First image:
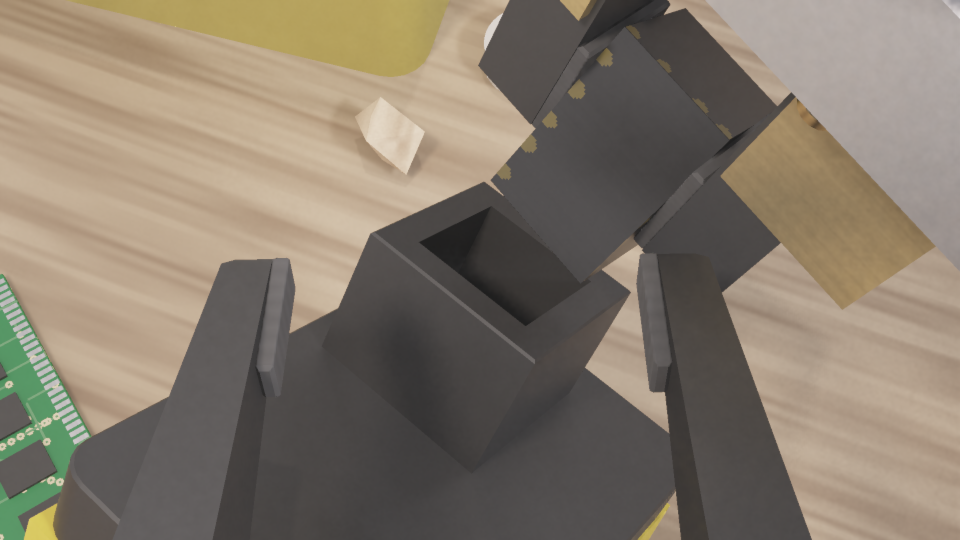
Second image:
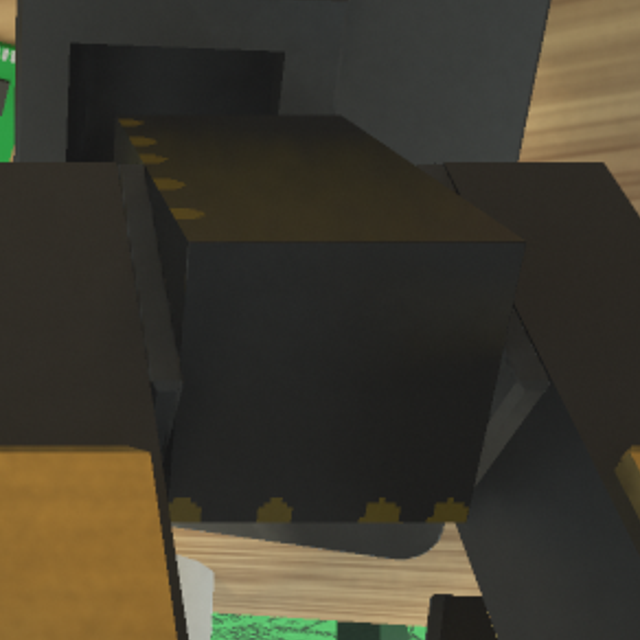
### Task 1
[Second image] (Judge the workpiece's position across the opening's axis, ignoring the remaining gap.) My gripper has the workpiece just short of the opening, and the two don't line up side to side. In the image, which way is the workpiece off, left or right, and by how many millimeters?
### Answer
Right, 5.9 mm
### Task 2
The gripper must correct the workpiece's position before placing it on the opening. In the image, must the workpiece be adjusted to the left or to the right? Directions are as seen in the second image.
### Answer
To the left
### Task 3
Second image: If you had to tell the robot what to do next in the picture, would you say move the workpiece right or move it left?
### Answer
I'd say move it left.
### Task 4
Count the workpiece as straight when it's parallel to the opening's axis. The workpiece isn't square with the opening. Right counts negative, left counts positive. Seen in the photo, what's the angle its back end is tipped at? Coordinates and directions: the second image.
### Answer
-14°
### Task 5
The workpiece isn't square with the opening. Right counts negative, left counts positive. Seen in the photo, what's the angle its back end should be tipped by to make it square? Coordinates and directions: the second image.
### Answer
14°
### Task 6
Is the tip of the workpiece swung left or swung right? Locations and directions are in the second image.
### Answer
It's swung left.
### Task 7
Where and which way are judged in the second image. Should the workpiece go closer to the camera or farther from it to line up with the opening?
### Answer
Closer
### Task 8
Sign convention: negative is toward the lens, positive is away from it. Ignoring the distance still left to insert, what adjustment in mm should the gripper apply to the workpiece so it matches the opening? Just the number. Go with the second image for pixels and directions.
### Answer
-2.2
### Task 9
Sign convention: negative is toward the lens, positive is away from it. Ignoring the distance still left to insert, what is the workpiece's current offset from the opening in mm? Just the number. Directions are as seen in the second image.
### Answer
2.2
